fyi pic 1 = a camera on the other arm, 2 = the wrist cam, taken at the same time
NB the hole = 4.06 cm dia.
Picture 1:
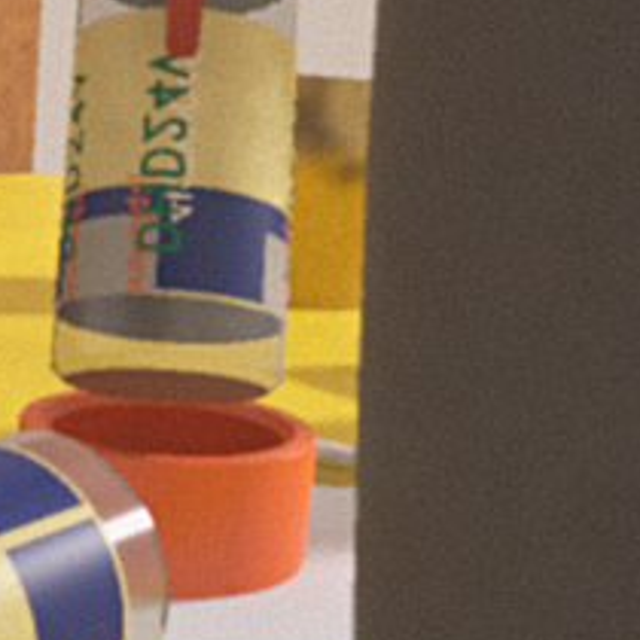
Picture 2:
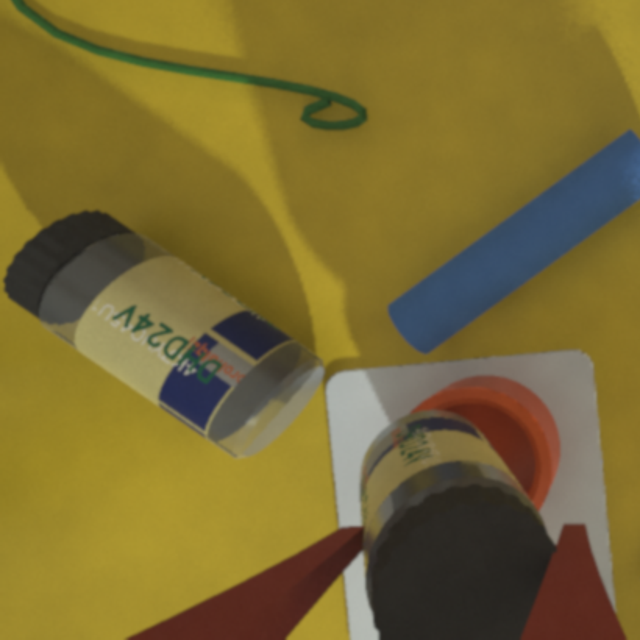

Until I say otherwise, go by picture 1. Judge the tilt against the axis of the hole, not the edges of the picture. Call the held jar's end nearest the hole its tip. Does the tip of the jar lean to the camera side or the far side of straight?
It leans to the camera side, by 22°.

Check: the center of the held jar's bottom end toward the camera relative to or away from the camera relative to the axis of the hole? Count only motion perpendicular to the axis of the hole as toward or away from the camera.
Toward

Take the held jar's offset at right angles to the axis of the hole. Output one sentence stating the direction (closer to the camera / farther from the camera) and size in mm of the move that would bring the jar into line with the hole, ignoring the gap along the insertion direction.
Move it 11 mm farther from the camera.

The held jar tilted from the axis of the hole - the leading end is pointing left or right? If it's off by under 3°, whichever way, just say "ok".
ok
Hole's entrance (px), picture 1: (168,421)
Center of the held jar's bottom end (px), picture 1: (165,386)
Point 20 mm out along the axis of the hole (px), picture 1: (176,307)
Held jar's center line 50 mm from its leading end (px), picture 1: (182,99)
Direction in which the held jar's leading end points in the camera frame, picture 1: [-0.07, 0.99, -0.10]
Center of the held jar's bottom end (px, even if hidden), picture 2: (427,471)
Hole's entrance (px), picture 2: (469,468)
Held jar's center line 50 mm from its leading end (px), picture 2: (448,530)
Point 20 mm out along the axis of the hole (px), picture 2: (453,488)
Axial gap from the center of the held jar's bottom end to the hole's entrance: 9 mm
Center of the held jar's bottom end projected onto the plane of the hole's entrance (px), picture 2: (435,463)
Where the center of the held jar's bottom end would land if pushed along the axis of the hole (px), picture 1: (161,437)

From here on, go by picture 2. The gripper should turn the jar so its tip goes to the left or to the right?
So the tip goes to the right.

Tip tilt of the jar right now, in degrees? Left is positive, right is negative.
+22°
